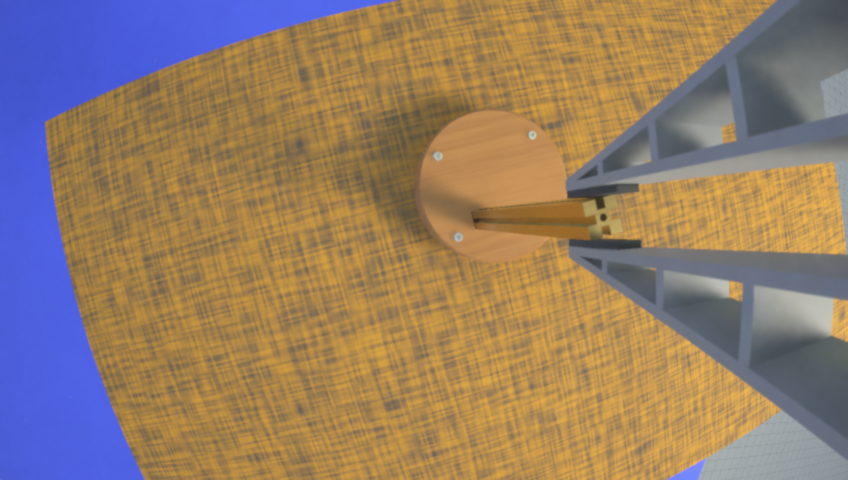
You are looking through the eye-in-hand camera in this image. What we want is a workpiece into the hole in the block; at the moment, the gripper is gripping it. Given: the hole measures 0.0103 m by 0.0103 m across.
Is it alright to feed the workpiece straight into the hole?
Yes. It's lined up and straight, so guide it straight in.
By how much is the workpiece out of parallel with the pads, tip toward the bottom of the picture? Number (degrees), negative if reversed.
-1
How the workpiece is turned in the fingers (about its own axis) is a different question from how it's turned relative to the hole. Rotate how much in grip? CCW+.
-12°
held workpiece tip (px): (482, 218)
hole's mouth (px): (482, 218)
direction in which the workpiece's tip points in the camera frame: [-0.11, -0.03, 0.99]
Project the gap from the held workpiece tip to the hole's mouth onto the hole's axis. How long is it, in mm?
Unclear from nearly end-on: probably 0 to 23 mm. A side view would help.
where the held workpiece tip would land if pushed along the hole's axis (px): (482, 218)
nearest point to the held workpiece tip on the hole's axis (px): (482, 218)
